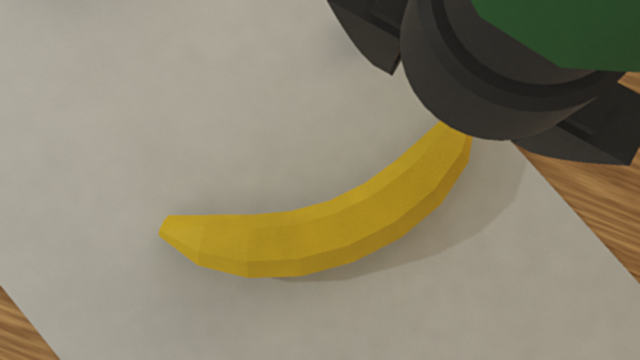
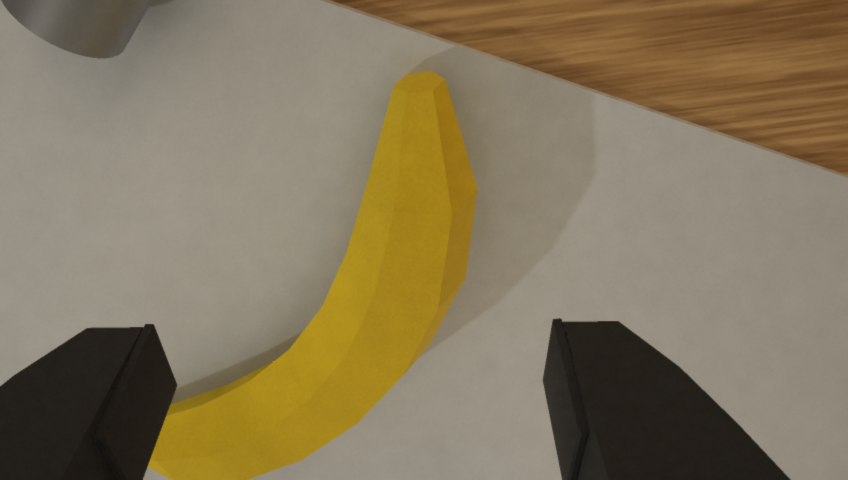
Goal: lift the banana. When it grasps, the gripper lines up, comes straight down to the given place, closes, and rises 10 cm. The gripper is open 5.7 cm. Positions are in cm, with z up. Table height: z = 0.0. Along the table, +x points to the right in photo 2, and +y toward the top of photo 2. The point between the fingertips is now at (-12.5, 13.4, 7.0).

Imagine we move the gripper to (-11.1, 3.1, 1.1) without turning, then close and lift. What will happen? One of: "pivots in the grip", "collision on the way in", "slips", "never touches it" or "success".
collision on the way in

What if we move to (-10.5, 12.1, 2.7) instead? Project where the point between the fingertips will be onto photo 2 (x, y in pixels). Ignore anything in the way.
(466, 244)
